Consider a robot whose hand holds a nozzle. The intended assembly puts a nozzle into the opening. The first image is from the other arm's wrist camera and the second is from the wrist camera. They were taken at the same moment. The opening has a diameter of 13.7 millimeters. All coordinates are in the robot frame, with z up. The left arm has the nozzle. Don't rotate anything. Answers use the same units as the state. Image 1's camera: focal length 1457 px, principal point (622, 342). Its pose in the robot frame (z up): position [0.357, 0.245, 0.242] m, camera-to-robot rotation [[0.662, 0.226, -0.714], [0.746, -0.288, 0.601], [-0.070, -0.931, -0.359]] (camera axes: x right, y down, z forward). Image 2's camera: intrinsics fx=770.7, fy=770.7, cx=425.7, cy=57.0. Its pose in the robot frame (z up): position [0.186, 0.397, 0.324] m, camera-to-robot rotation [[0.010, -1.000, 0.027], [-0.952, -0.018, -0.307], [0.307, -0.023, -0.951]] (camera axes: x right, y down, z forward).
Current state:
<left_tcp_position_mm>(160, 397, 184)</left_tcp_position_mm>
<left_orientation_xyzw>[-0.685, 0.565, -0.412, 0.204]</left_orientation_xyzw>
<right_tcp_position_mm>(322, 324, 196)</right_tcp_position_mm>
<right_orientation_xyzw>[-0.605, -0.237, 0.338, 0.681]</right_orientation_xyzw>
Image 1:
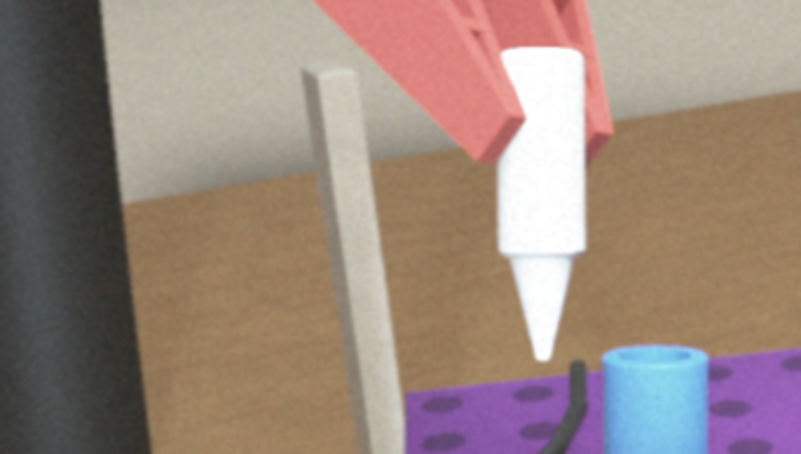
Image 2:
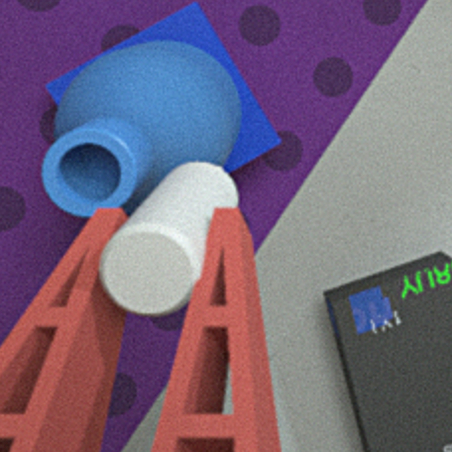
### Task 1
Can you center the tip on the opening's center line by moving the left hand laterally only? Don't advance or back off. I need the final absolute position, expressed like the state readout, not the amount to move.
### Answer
(159, 424, 179)
